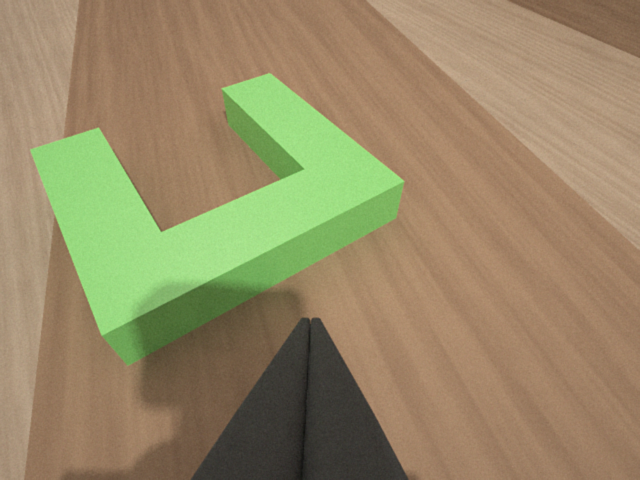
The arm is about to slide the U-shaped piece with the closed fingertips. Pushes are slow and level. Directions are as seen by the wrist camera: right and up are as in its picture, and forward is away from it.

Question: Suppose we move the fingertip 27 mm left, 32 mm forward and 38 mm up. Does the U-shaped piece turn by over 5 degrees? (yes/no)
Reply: no
